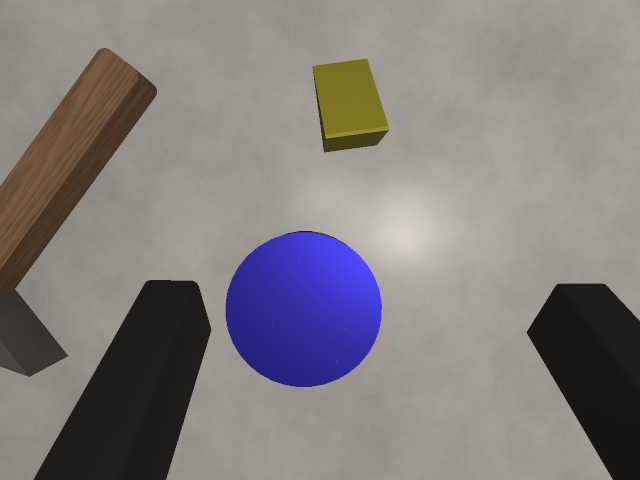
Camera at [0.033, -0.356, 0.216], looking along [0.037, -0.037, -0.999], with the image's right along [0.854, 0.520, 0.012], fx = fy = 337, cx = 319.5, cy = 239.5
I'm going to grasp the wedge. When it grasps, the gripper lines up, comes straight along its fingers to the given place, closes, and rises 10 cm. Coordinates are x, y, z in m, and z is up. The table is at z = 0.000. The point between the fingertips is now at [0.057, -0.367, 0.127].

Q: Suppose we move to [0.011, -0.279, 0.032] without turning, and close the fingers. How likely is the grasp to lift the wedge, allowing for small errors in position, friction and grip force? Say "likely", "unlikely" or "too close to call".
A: unlikely
